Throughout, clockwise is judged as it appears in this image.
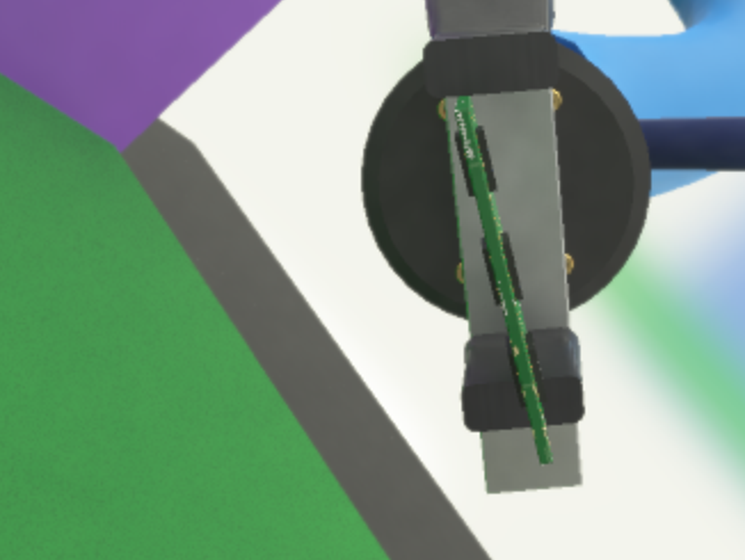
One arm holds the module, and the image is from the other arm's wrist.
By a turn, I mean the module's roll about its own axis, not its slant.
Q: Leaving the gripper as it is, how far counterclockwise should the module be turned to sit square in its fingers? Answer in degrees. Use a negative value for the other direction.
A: -8
